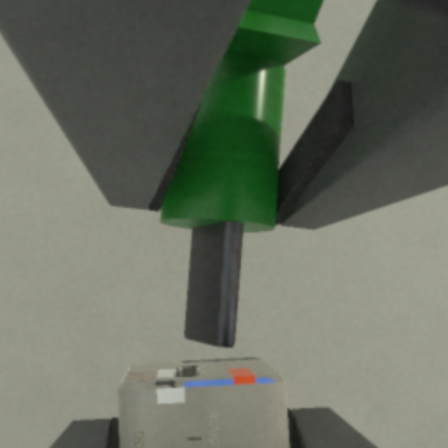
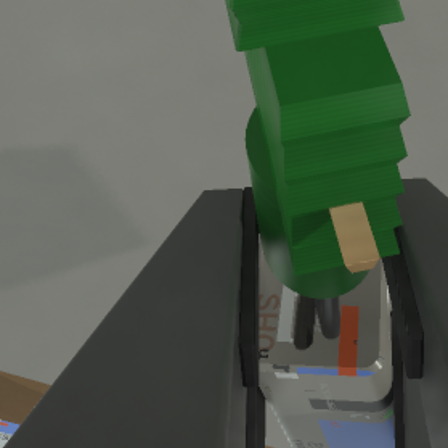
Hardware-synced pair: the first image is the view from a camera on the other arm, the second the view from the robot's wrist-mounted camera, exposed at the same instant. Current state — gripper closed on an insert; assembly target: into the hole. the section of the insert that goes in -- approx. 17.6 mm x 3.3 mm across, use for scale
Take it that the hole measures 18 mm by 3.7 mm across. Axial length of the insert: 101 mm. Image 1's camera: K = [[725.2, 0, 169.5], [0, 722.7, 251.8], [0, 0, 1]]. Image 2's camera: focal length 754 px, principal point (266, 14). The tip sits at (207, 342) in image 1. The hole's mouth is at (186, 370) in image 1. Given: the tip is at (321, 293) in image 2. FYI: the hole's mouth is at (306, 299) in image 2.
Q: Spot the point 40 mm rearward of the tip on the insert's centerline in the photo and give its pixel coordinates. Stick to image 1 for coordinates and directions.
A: (225, 101)
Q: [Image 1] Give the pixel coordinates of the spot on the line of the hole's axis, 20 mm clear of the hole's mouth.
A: (180, 248)
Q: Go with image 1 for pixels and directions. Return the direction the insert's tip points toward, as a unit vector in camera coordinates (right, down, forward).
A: [-0.08, 1.00, -0.06]
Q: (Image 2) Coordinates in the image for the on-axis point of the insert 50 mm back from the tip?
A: (310, 114)
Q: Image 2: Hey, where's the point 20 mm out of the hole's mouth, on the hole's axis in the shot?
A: (285, 242)
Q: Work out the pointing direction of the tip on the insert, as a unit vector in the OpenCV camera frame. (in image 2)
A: [0.08, 0.73, 0.68]
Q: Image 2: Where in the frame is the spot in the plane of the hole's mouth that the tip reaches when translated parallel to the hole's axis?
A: (325, 305)
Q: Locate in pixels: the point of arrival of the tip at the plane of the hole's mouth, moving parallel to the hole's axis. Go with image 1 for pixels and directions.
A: (209, 369)
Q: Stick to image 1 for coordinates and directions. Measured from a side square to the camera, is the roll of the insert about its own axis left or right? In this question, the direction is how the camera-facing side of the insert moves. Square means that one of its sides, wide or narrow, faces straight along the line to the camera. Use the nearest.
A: Right
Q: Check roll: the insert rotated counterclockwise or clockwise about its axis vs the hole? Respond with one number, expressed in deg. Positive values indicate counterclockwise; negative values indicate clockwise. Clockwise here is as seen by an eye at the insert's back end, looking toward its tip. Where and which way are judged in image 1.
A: 18
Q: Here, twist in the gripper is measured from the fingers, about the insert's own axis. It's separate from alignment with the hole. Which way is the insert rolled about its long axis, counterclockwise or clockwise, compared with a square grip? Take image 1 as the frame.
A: Counterclockwise
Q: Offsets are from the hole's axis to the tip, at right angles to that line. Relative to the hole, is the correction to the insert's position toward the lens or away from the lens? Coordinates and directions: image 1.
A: Away from the lens
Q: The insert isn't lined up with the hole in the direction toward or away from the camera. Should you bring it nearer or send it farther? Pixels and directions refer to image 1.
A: Farther
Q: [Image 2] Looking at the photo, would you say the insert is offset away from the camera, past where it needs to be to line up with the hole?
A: No
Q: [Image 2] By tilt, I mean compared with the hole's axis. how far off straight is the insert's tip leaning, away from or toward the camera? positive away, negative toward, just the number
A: +3°
